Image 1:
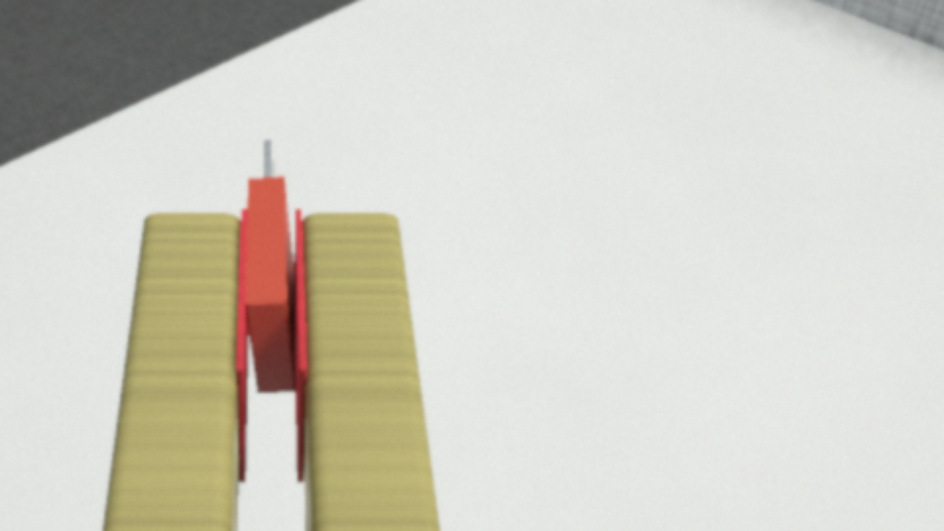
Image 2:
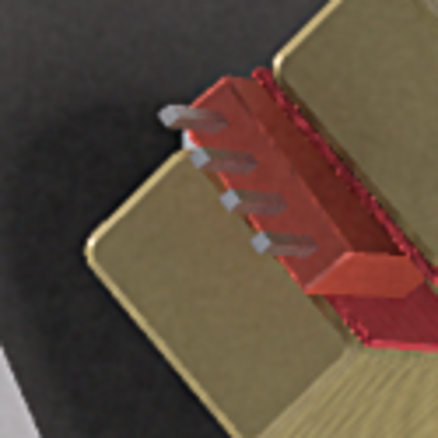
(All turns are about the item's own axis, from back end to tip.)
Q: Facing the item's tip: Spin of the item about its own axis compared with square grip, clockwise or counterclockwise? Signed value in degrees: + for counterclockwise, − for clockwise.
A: -5

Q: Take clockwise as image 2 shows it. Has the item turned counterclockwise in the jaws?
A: no

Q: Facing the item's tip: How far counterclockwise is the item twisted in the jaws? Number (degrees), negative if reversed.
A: -5
